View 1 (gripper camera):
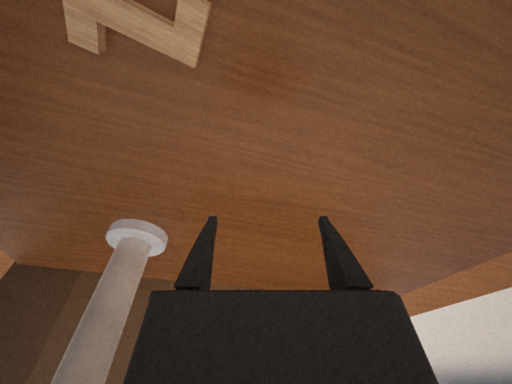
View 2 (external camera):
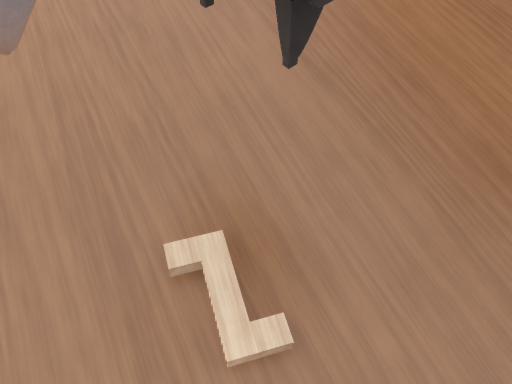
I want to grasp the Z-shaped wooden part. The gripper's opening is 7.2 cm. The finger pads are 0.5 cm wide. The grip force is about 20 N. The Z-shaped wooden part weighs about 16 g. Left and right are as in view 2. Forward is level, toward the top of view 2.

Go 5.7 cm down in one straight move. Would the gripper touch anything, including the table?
No.
